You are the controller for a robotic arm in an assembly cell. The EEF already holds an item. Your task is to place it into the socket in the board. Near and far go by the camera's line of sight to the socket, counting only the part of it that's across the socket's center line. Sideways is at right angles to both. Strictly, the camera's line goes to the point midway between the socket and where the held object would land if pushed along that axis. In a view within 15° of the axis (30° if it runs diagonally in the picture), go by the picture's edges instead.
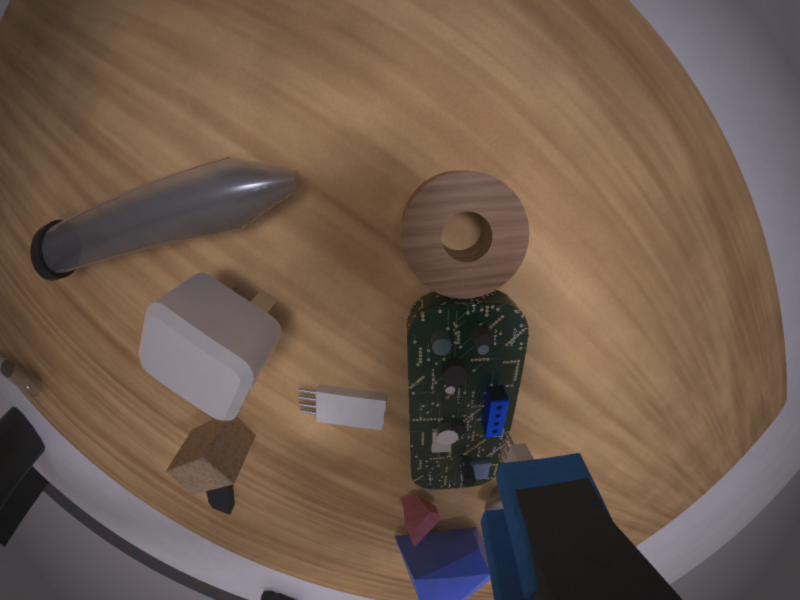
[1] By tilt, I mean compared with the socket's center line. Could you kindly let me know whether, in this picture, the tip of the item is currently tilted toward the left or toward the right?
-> The tip is tilted toward the left.

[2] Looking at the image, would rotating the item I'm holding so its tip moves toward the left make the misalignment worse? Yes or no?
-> Yes

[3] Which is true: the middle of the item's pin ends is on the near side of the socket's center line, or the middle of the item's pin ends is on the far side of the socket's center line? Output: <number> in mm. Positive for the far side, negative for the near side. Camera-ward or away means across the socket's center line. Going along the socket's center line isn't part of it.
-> 0.7

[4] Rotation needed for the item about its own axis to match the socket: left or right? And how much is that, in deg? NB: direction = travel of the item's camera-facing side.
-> 2° left
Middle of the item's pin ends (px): (503, 444)
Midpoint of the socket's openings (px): (497, 420)
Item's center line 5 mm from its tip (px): (509, 456)
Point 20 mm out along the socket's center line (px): (512, 468)
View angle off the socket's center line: 47°
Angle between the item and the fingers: 7°
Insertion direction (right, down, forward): [0.00, -0.39, 0.92]
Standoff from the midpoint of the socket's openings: 9.9 mm
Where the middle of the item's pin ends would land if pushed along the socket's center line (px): (496, 422)
